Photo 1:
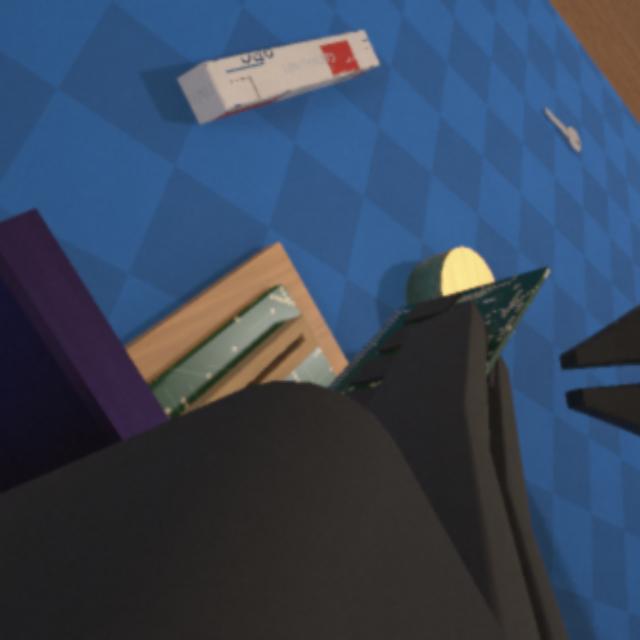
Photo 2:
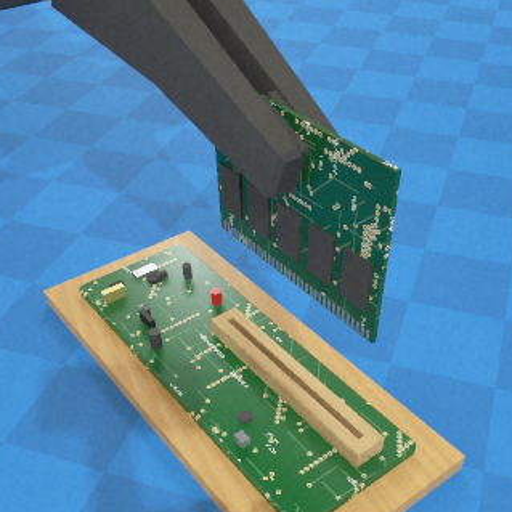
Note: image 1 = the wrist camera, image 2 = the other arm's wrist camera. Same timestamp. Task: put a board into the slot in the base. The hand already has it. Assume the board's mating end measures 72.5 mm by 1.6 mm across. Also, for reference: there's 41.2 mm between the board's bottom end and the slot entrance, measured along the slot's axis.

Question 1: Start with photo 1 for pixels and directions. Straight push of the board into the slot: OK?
Yes. It's lined up and straight, so slide it straight in.
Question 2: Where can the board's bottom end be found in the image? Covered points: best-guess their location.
[332, 384]
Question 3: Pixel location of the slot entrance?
[228, 408]
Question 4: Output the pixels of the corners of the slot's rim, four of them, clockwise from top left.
[125, 499], [300, 335], [304, 341], [130, 507]
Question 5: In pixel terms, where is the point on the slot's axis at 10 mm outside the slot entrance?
[251, 403]
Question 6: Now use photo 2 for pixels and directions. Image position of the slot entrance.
[289, 372]
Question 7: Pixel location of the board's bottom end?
[291, 279]
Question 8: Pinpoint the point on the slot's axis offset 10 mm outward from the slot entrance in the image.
[290, 352]
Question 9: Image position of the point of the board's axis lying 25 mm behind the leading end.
[292, 206]
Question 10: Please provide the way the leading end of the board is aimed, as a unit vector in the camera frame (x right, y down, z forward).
[0.00, 0.69, 0.73]
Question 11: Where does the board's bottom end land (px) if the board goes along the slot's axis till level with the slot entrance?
[289, 372]
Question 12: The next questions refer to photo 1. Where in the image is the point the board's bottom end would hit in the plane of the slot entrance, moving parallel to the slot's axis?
[228, 408]
